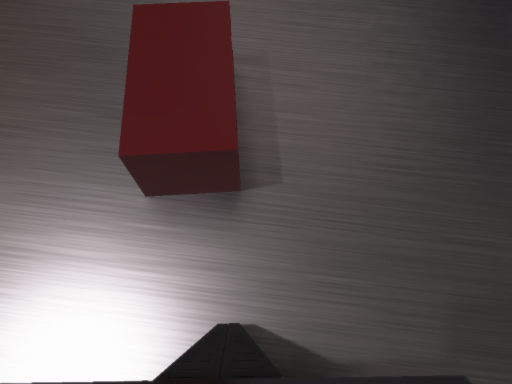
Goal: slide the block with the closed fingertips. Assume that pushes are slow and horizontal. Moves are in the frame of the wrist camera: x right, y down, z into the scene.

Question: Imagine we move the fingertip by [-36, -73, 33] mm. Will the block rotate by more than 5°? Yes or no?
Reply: Yes

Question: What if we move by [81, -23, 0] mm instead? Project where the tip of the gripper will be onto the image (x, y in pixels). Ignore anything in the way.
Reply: [422, 271]

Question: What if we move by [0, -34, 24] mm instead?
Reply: [233, 239]
